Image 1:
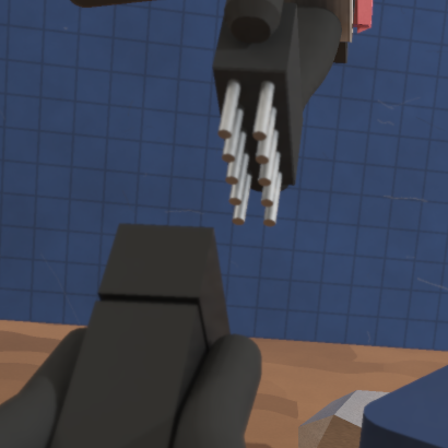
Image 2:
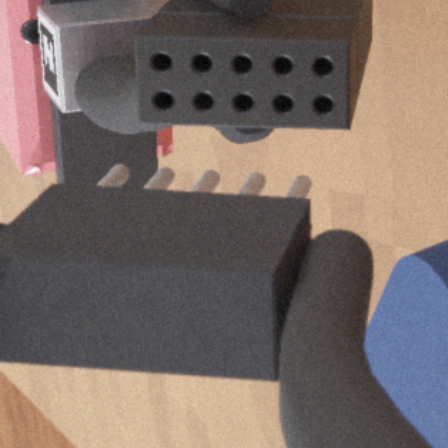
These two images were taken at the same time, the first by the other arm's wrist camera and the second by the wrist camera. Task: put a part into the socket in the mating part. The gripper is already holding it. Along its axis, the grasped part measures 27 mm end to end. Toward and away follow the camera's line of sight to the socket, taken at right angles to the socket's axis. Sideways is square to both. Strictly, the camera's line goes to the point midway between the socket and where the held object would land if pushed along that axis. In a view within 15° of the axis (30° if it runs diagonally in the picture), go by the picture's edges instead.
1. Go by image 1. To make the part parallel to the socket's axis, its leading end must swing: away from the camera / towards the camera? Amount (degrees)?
Towards, 4.6°

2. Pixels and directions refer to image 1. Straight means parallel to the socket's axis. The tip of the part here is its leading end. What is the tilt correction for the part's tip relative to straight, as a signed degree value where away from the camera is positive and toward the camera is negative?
-4.6°

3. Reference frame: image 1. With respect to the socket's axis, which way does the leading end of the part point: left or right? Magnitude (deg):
Right, 0.9°
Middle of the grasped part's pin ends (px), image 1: (248, 181)
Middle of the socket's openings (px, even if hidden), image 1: (181, 290)
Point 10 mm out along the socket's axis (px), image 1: (193, 236)
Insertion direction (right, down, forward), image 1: [-0.03, 0.75, -0.66]
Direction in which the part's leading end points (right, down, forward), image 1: [-0.04, 0.80, -0.60]
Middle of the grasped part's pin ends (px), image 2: (212, 199)
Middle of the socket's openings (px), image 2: (242, 84)
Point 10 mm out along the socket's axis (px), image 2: (228, 109)
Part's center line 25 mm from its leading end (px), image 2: (136, 308)
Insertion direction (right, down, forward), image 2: [0.00, -0.31, 0.95]
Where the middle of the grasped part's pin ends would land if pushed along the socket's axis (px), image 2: (246, 131)
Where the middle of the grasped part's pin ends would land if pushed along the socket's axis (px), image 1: (227, 293)

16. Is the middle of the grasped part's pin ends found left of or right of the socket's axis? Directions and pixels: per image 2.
Right

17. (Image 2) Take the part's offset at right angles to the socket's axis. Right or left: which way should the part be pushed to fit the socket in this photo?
It should be pushed to the left.
